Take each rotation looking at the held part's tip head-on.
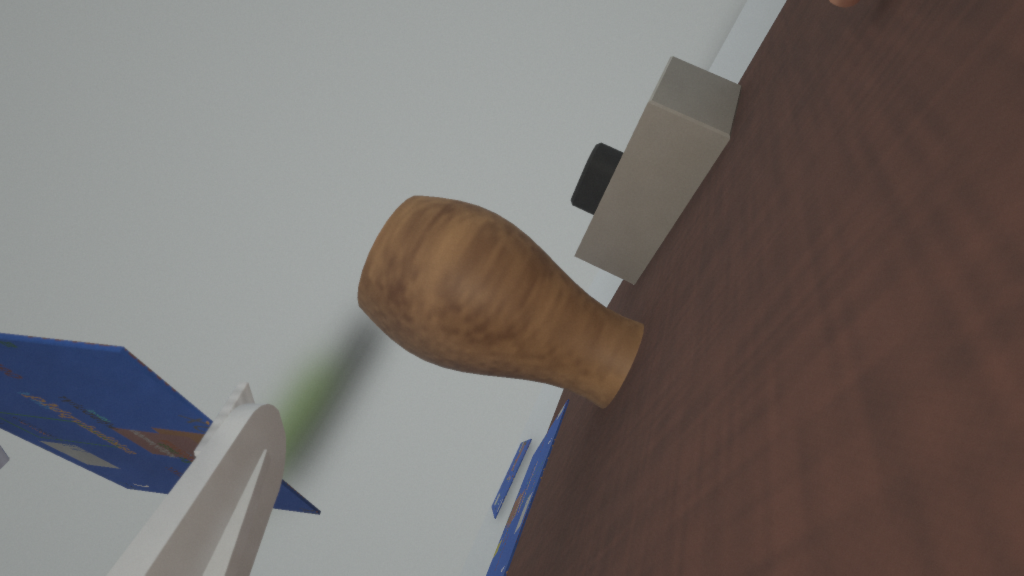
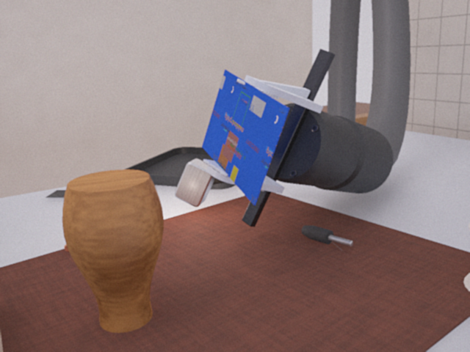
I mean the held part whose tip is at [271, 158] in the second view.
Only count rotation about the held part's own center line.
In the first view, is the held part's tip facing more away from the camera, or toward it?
away
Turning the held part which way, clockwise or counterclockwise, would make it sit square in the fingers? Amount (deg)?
7° clockwise
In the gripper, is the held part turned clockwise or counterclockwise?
counterclockwise
